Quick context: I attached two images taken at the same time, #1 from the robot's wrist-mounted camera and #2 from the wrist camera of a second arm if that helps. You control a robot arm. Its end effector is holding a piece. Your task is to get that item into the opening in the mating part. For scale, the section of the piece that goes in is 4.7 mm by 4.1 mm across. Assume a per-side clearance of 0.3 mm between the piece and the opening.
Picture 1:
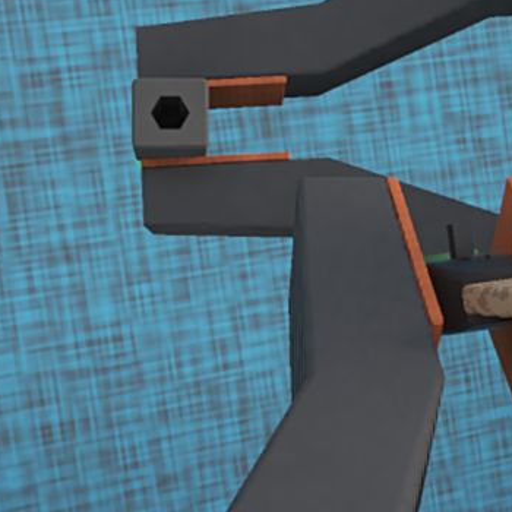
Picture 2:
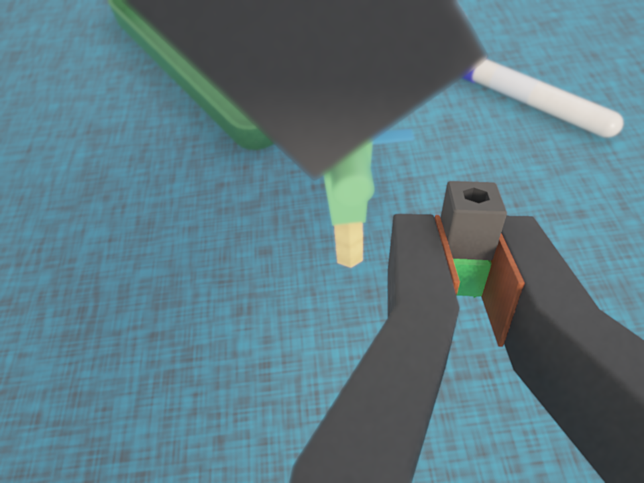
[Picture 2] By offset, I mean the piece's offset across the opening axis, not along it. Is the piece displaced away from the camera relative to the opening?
No
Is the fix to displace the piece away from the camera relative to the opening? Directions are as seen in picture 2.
Yes
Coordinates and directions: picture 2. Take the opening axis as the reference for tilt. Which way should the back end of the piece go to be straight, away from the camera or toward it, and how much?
Away from the camera, 11 degrees.
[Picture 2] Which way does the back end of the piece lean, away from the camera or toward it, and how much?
Toward the camera, 11 degrees.
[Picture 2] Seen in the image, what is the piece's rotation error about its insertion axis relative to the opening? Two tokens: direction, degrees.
anticlockwise 7
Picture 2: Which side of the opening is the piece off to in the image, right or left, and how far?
Left, 20.1 mm
